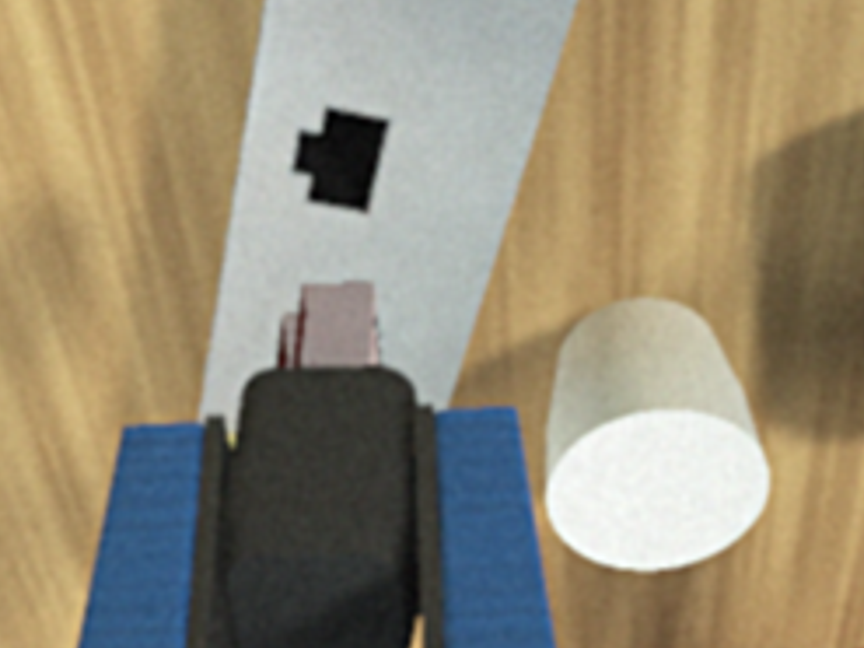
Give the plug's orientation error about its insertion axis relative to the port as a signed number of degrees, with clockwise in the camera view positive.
-16°

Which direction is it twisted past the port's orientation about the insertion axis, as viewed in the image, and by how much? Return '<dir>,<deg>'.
counterclockwise,16

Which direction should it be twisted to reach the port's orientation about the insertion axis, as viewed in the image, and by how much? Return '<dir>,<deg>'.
clockwise,16

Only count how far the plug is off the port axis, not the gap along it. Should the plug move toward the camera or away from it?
away

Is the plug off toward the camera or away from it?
toward
